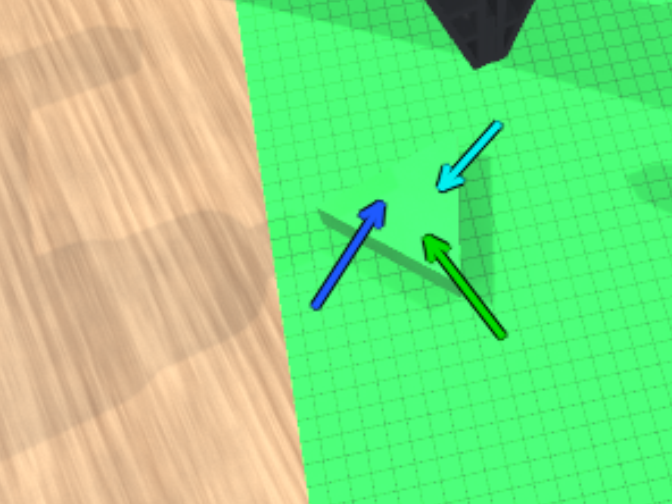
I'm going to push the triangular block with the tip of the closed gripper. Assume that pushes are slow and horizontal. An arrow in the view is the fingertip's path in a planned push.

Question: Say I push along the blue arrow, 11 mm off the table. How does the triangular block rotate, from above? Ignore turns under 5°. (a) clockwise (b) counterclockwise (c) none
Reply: a
